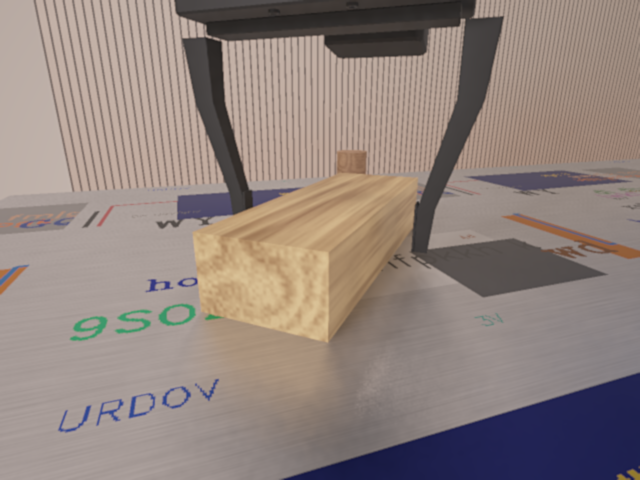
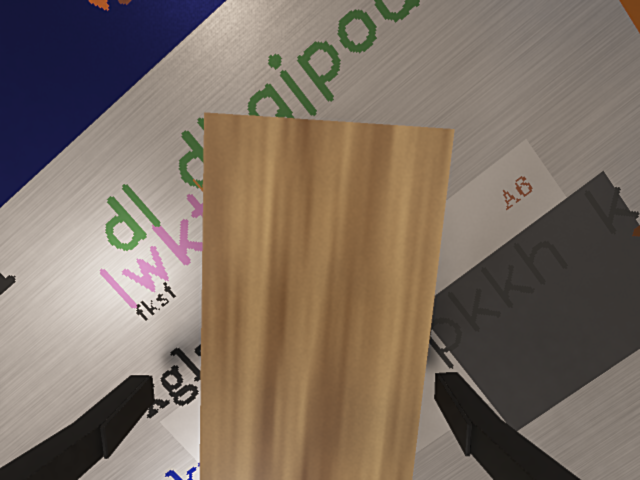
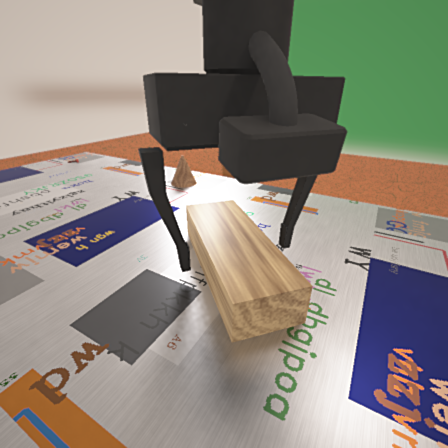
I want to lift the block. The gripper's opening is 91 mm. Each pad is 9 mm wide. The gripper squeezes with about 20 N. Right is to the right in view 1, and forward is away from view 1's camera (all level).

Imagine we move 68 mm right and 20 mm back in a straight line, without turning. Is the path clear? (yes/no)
no
